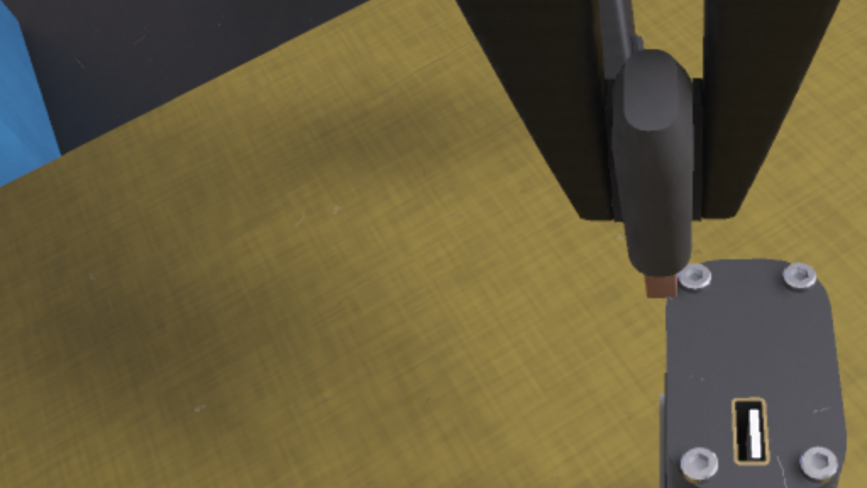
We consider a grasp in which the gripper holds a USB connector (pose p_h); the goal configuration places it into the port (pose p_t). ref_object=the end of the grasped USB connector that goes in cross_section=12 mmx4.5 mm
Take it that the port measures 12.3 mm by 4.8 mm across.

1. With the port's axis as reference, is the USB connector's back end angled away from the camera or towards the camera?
Towards

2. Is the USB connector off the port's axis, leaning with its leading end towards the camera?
No

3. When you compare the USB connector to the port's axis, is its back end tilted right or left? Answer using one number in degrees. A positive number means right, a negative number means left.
1

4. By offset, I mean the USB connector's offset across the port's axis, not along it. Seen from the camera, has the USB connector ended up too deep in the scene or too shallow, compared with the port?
Too deep

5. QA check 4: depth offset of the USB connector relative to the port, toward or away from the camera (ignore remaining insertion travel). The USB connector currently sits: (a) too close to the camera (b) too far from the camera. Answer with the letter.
b

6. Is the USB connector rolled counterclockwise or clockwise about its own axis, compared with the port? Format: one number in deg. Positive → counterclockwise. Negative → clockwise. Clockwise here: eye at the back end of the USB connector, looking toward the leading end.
0
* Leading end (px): (661, 259)
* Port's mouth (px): (750, 430)
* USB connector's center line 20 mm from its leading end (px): (658, 203)
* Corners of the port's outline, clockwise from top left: (734, 400), (762, 400), (766, 461), (737, 462)
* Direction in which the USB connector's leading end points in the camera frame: [0.01, 0.25, 0.97]
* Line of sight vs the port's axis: 32°
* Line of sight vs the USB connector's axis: 21°
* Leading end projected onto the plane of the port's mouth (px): (663, 397)
